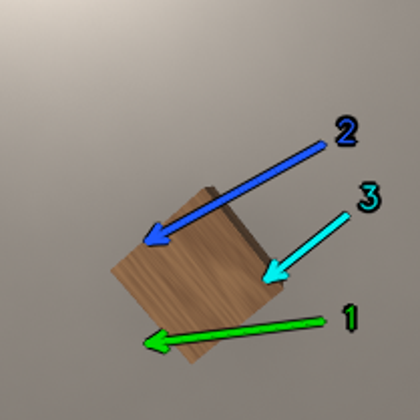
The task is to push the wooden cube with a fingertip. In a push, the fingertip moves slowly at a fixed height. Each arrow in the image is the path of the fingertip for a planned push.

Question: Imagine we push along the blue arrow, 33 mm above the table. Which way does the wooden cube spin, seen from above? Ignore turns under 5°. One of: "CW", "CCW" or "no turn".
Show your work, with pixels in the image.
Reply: The push goes from (322, 144) to (148, 241).
In the image, it goes mostly left.
The center of mass is at (202, 272). Projected to the push's height, it's at (198, 278).
The push's line passes above the center of mass.
Pushing left, above the center of mass, turns it counterclockwise.
Answer: CCW
